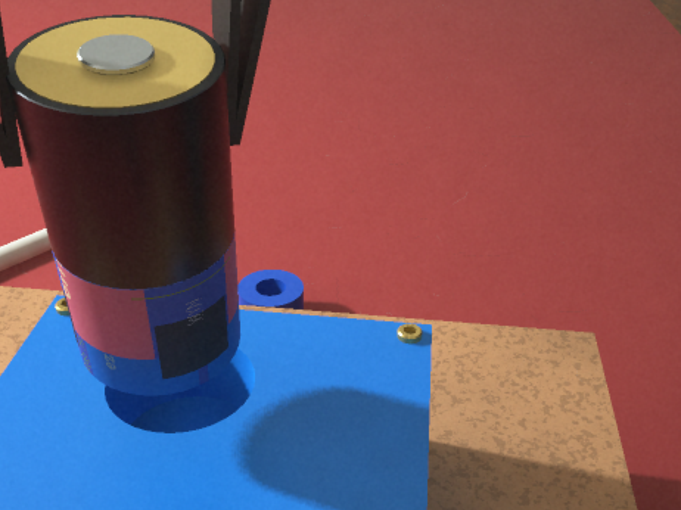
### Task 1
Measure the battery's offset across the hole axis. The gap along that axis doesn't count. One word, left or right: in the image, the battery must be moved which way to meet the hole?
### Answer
right
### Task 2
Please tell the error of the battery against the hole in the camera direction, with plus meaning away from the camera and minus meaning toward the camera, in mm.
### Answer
-5.9 mm
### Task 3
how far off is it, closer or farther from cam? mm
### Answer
closer, 5.9 mm
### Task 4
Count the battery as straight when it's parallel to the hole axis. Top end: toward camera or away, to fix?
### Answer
away
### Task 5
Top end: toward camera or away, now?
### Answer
toward
